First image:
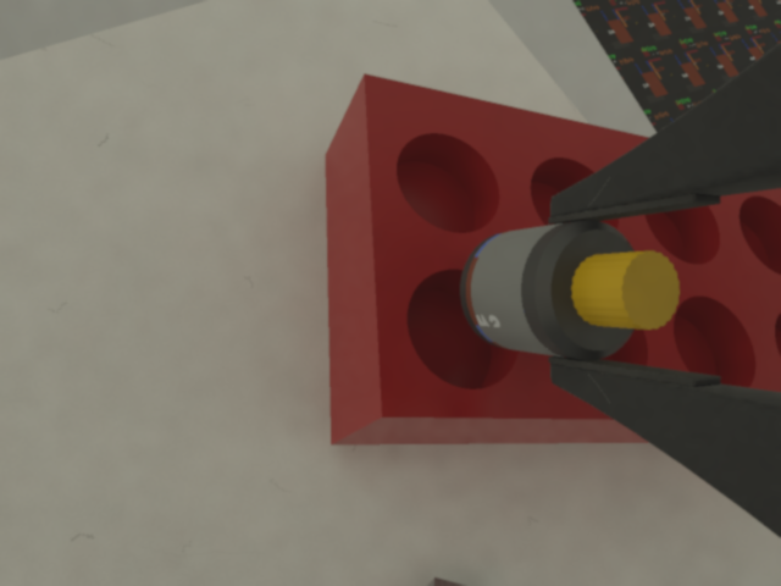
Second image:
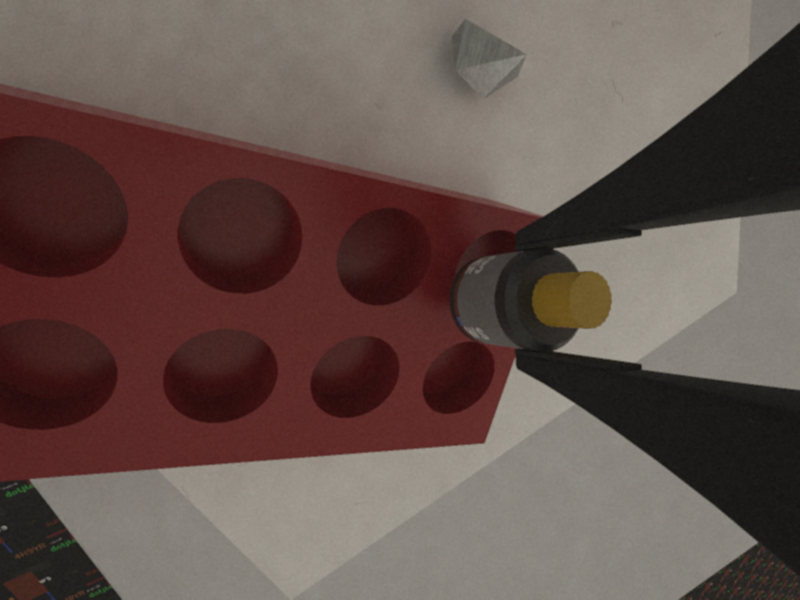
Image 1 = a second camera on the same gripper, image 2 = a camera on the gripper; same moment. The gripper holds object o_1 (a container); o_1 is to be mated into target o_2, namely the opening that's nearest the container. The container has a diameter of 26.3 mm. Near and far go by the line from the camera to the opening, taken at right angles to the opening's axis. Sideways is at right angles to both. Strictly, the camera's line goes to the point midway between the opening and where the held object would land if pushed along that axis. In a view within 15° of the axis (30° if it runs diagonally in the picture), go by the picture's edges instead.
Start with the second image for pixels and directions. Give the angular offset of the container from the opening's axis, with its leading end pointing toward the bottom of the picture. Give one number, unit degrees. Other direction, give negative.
19
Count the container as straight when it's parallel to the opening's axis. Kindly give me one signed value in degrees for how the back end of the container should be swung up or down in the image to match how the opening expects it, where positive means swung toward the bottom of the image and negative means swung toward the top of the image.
+19°
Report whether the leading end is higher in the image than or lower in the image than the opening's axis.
Lower
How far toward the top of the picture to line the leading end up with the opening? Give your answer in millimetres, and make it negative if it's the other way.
8.8
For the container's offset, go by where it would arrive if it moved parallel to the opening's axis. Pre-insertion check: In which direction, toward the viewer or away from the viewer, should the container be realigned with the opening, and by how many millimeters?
Away from the viewer, 4.5 mm
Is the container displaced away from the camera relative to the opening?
No
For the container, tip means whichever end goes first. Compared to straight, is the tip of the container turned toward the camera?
No
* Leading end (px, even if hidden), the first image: (505, 290)
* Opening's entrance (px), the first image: (465, 327)
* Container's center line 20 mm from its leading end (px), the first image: (563, 290)
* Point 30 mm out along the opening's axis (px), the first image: (538, 277)
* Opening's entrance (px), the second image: (493, 273)
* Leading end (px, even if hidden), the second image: (482, 300)
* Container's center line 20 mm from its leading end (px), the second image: (525, 300)
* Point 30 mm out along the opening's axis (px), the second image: (556, 309)
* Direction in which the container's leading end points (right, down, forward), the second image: [-0.41, 0.00, 0.91]
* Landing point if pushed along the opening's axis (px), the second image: (469, 291)
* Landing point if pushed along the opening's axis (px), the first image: (488, 301)
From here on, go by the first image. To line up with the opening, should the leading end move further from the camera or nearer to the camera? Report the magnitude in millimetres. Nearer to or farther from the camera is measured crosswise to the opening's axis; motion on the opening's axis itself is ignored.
9.7 mm nearer
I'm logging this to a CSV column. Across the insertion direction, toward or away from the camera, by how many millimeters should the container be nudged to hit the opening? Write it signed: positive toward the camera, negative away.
9.7
